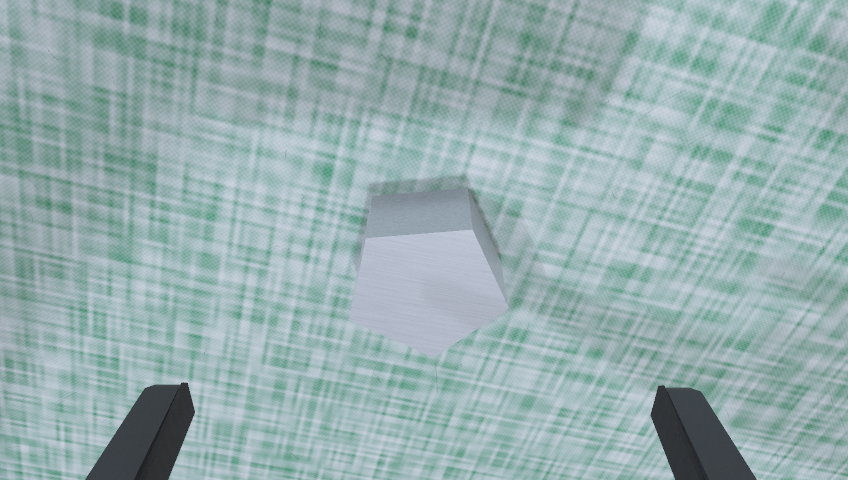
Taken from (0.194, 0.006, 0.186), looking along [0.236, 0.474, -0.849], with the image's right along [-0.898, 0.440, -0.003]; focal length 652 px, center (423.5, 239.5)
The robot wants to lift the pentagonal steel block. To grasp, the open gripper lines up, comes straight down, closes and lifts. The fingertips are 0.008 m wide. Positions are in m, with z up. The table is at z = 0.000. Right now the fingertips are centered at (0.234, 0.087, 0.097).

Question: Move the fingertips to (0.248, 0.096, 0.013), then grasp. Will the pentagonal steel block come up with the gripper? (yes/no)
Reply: yes

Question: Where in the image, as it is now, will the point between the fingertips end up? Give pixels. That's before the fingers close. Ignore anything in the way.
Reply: (396, 231)
